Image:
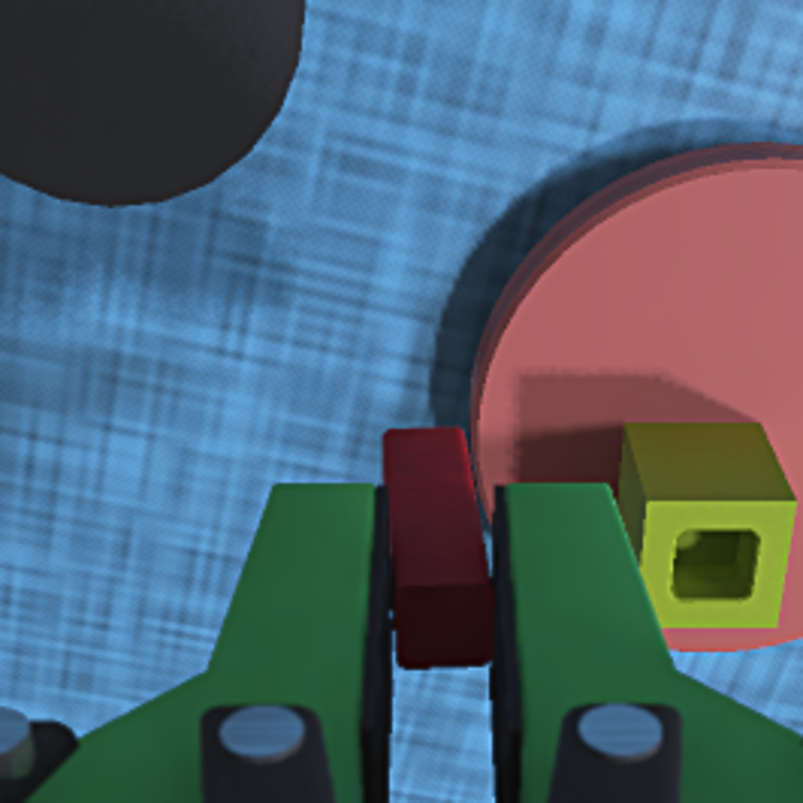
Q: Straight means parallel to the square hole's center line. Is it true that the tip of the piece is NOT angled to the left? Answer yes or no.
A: no
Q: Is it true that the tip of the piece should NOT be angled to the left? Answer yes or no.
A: yes
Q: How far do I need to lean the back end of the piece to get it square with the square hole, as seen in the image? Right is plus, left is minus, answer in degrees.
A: -2.6°
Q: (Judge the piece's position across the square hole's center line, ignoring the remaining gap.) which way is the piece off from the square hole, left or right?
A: left
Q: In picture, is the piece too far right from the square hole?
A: No
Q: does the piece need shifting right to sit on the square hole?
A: yes
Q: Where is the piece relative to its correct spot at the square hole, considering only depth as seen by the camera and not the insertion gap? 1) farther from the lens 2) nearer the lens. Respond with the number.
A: 2
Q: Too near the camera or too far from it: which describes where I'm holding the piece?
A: Too near the camera.
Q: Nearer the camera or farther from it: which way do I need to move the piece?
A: Farther from it.
